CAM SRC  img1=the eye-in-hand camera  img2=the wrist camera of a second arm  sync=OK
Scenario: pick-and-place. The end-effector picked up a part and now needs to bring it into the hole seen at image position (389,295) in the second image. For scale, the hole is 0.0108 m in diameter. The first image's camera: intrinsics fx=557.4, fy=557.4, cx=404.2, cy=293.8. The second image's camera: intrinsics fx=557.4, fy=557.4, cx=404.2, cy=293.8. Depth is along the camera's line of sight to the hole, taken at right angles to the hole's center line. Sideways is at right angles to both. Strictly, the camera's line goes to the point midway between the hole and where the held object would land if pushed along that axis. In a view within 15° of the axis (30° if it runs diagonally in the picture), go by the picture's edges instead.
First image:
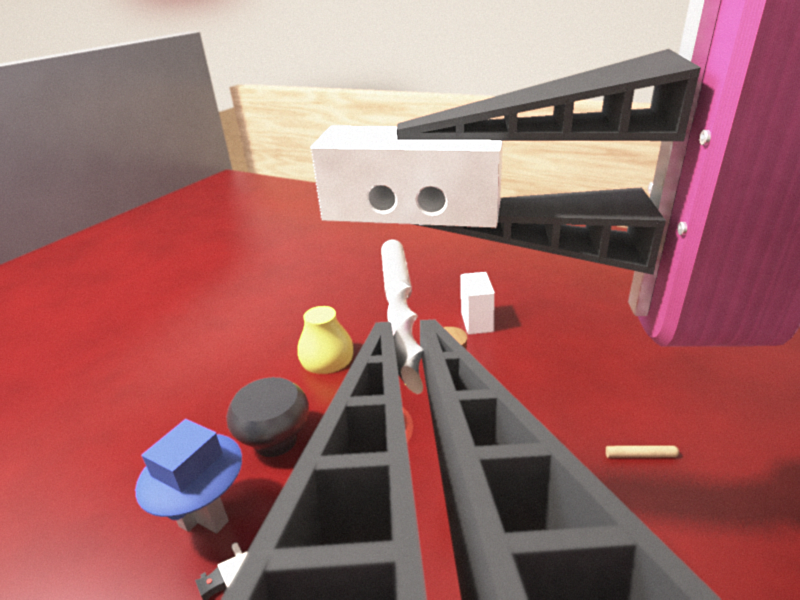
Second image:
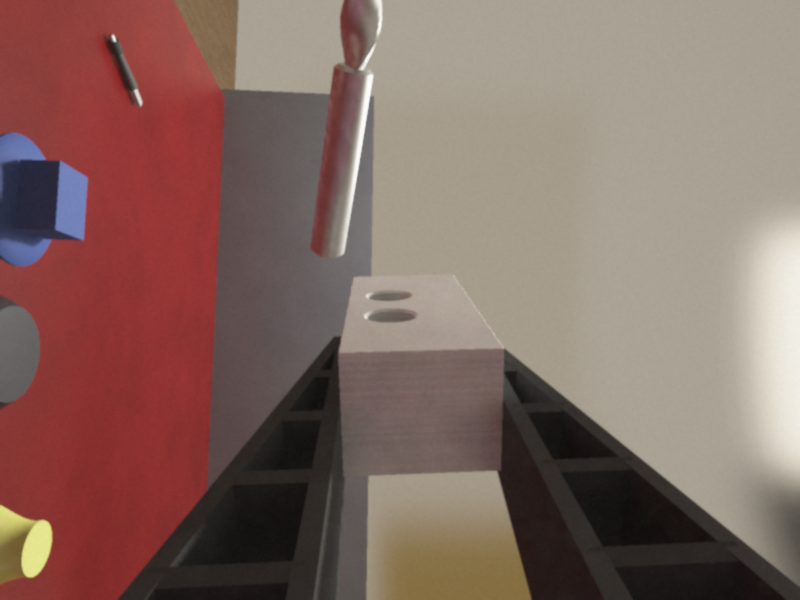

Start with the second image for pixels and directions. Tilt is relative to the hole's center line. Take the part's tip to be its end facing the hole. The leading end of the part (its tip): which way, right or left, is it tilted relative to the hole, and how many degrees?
Left, 10.7°
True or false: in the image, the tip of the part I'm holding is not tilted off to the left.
False
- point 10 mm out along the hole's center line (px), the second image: [388, 256]
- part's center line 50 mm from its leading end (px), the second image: [360, 24]
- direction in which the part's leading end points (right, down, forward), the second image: [-0.20, 0.86, 0.47]
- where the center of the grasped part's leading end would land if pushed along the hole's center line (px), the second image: [329, 302]
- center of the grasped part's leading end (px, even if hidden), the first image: [392, 249]
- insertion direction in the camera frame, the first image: [0.20, -0.56, 0.81]
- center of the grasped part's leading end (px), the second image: [326, 252]
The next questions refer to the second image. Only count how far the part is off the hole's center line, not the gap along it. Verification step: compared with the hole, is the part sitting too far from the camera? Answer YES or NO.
NO
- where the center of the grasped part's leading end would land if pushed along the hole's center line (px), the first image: [399, 234]
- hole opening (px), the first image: [381, 199]
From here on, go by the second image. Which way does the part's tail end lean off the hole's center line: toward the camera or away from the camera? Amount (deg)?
toward, 16.3 degrees
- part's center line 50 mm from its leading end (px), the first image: [400, 302]
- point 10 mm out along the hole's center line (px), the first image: [375, 210]
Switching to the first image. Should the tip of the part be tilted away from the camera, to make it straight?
No
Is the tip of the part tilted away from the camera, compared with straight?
Yes
